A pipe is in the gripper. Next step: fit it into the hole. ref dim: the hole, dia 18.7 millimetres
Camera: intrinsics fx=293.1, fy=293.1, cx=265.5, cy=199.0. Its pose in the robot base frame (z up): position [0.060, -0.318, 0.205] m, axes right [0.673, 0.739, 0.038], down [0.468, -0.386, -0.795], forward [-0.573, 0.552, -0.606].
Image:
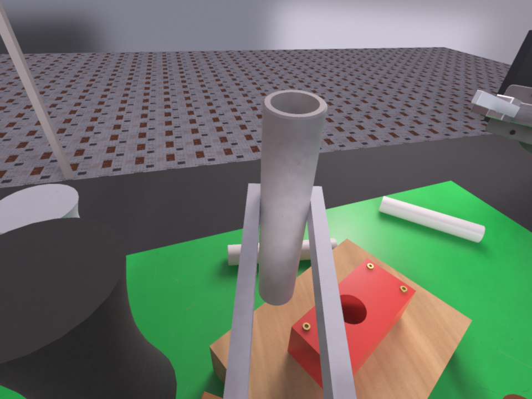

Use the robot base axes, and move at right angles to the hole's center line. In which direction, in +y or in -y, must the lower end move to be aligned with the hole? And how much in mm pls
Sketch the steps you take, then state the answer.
Move right ≈ 39.1 mm, along [0.88, 0.48, 0.00]
Move away from the camera ≈ 18.3 mm, along [-0.48, 0.88, 0.00]
y: 39.1 × 0.48 + 18.3 × 0.88 = 34.9 mm
Answer: +y, 34.9 mm
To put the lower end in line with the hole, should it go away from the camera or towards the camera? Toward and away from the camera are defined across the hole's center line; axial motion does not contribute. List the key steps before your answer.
Lower end at (276, 288), hole at (349, 308)
Gap along the axis ≈ 23.1 mm
Pushed straight in, it lands at (273, 314)
Its miss has a component of 29.0 px towards the camera
Scale that way ≈ 1.59 px/mm
Offset = 29.0 / 1.59 = 18.2 mm
Answer: Away
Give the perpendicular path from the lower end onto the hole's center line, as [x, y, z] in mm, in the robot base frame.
[25.5, 34.9, 0.0]
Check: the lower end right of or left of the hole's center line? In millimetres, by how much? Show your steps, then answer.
Lower end at (276, 288), hole at (349, 308)
Gap along the axis ≈ 23.1 mm
Pushed straight in, it lands at (273, 314)
Its miss has a component of 73.0 px left
Scale that way ≈ 1.86 px/mm
Offset = 73.0 / 1.86 = 39.2 mm
Answer: Left, 39.2 mm
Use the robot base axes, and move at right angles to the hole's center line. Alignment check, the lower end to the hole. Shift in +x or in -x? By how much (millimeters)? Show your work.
Move right ≈ 39.1 mm, along [0.88, 0.48, 0.00]
Move away from the camera ≈ 18.3 mm, along [-0.48, 0.88, 0.00]
x: 39.1 × 0.88 + 18.3 × -0.48 = 25.6 mm
Answer: +x, 25.6 mm
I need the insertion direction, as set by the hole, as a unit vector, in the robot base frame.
[0.00, 0.00, -1.00]
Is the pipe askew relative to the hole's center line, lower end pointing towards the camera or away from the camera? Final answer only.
Away
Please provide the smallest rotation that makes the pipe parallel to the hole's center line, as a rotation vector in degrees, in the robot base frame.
[-4, -4, 0]
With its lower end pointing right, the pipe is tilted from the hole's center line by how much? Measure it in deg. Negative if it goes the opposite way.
-1
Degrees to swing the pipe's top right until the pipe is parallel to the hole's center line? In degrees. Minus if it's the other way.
-1
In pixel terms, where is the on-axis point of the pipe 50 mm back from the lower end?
(283, 220)
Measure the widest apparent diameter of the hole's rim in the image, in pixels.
36 px
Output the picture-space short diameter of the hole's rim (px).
27 px
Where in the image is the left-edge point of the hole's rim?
(333, 303)
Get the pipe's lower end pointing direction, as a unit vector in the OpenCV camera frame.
[-0.03, 0.73, 0.68]
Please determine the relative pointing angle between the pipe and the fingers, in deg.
90°
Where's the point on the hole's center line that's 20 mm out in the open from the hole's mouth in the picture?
(357, 286)
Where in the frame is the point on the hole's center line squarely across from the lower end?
(359, 283)
